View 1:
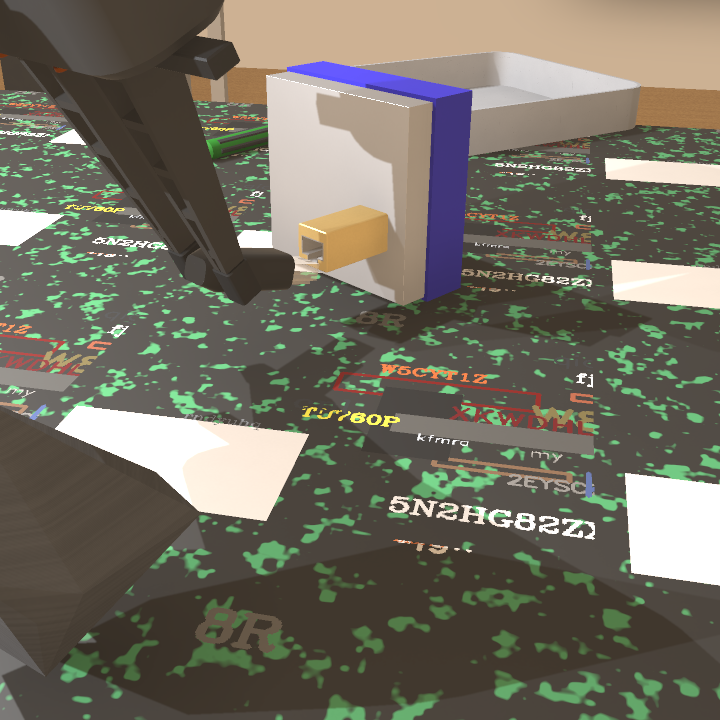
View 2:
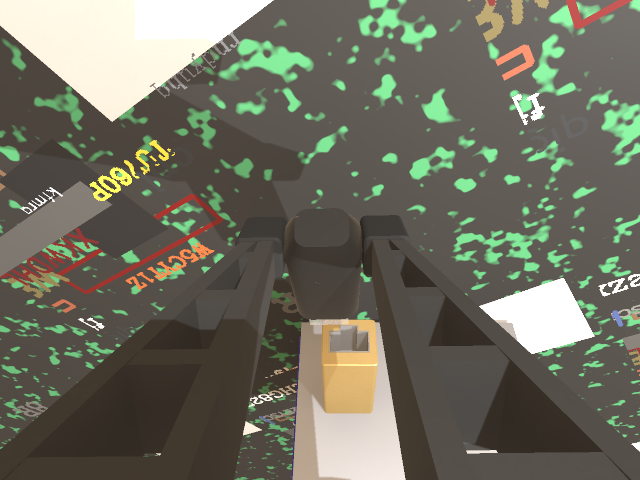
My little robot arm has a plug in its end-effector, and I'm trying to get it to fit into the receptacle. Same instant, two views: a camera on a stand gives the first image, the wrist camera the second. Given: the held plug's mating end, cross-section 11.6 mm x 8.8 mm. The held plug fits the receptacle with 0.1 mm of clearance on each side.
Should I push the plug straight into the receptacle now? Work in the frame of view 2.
No. Swing the plug's rear end 15 deg away from the camera, pivoting on its tip. Shift the plug 6 mm right and 5 mm towards the camera. Then push it straight in.
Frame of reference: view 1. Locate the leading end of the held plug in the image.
(308, 268)
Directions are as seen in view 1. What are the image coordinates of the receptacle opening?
(312, 248)
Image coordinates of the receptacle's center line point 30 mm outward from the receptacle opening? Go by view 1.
(253, 267)
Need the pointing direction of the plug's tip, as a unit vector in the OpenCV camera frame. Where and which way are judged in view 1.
[0.68, -0.08, 0.73]
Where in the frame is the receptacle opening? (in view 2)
(349, 341)
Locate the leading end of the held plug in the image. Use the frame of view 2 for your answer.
(329, 314)
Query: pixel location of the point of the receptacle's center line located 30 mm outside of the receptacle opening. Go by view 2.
(350, 281)
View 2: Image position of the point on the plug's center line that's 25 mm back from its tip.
(326, 282)
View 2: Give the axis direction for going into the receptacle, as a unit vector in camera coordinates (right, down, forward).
[0.02, 0.69, 0.72]
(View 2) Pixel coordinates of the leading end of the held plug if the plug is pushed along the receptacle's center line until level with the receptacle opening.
(329, 328)
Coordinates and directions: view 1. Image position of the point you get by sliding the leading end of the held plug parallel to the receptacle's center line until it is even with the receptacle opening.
(323, 263)
